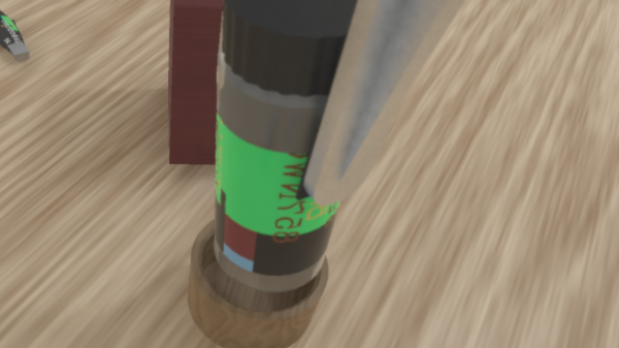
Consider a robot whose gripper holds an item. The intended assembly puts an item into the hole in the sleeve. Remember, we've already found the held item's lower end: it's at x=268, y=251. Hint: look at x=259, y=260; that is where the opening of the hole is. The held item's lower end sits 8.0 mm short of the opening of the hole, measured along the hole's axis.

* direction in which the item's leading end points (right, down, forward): [0.01, 0.61, 0.79]
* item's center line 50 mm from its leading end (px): x=287, y=118

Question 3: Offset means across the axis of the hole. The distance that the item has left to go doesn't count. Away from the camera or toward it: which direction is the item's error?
Toward the camera.

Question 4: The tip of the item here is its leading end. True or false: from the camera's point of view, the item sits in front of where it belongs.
True

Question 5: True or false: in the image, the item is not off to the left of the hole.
True

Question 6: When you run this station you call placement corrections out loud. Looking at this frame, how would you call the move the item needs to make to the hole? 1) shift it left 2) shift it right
1
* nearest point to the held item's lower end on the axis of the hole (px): x=263, y=244
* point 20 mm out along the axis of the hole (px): x=270, y=218
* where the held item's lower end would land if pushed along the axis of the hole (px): x=264, y=266

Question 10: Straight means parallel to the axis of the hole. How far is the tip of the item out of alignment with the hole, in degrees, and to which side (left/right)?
4 degrees, right

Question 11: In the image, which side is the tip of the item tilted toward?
Right
